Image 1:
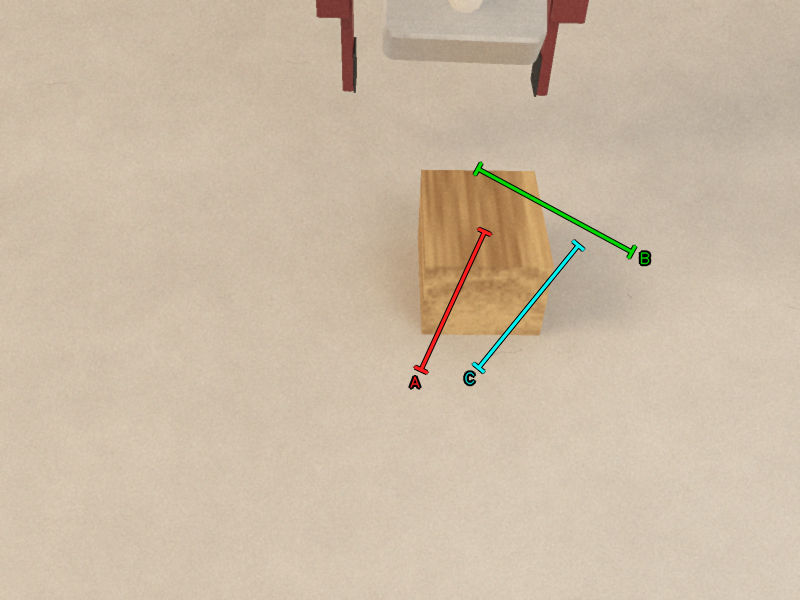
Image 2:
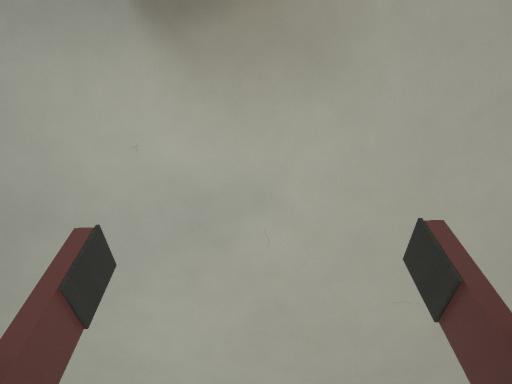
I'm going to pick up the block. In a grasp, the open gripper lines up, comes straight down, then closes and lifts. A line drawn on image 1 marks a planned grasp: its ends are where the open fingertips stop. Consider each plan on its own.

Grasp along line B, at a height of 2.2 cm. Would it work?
No

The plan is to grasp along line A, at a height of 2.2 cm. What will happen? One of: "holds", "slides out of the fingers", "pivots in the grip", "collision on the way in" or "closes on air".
collision on the way in

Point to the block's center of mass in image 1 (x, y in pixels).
(479, 250)
